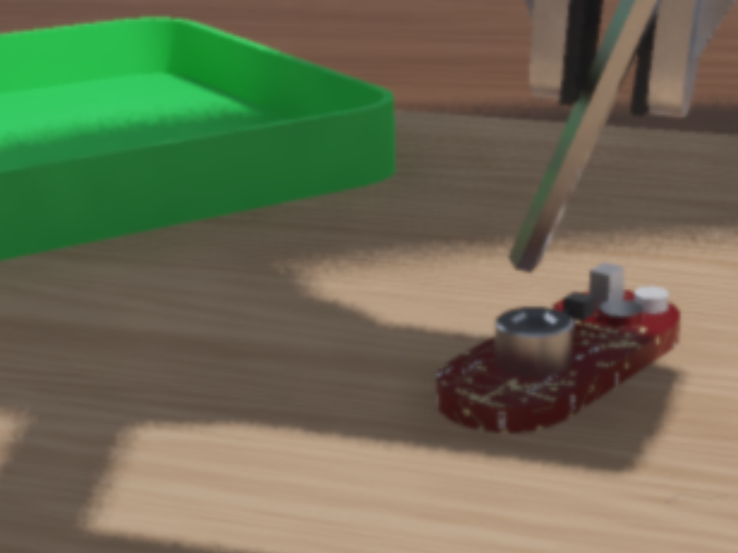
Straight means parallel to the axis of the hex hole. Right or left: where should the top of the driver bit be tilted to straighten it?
left

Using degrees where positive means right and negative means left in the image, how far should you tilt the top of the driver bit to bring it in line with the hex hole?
-16.9°

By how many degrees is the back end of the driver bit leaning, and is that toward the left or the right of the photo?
16.9°, toward the right.

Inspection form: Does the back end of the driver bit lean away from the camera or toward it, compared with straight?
The back end leans 26.3° toward the camera.

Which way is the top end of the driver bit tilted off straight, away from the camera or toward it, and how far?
Toward the camera, 26.3 degrees

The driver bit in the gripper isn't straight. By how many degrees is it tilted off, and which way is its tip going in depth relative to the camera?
26.3°, tip away from the camera

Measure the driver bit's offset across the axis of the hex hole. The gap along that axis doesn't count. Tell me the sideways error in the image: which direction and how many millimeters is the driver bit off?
Left, 1.9 mm

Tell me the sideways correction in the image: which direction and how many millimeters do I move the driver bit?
Right, 1.9 mm
